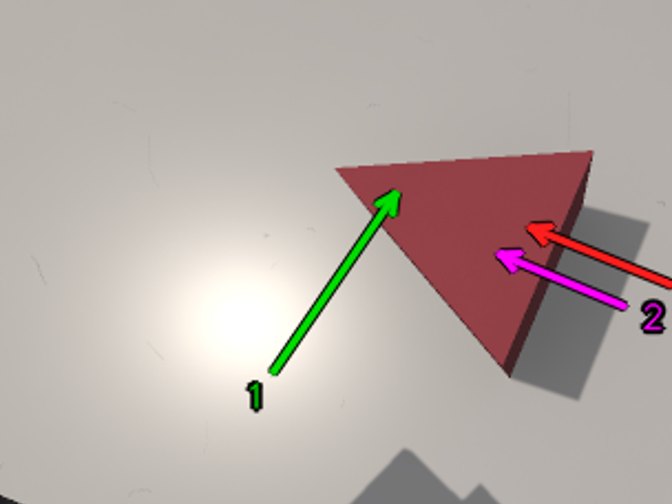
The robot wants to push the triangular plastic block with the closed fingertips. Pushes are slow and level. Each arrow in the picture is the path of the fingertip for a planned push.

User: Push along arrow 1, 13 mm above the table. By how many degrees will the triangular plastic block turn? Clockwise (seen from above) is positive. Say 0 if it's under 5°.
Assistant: 40
